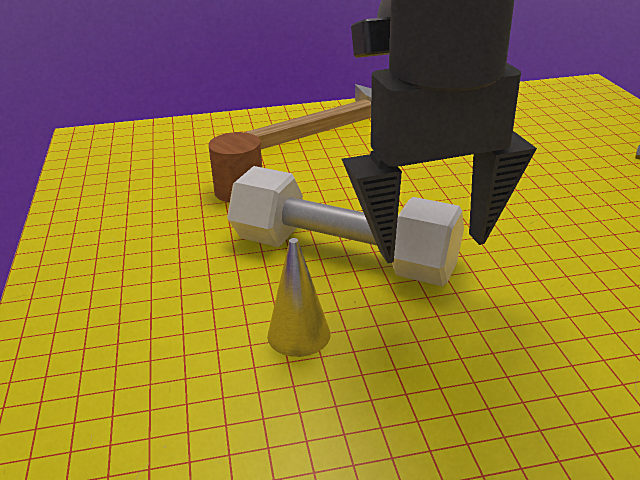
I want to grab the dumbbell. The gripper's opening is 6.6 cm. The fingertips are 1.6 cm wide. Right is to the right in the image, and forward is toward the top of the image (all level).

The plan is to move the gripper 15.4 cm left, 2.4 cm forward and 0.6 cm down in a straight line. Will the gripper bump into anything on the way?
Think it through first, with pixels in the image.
Path of the gripper's tip: [432, 247] to [223, 241]
Height above the table: 4.6 cm to 4.0 cm
After 1.2 cm, a finger hits the dumbbell at [453, 226].
Answer: Yes
